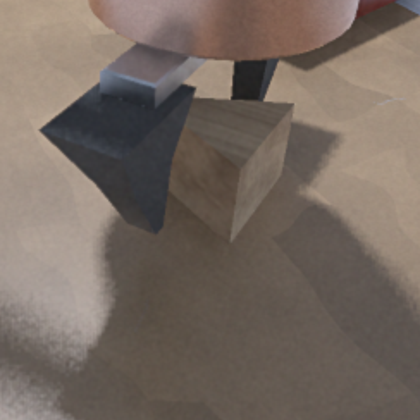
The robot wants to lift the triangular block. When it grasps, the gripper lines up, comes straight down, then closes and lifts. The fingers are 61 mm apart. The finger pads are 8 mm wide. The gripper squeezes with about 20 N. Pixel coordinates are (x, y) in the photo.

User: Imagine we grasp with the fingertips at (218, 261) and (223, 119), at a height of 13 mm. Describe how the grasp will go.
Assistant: It's held firmly, and lifts cleanly.
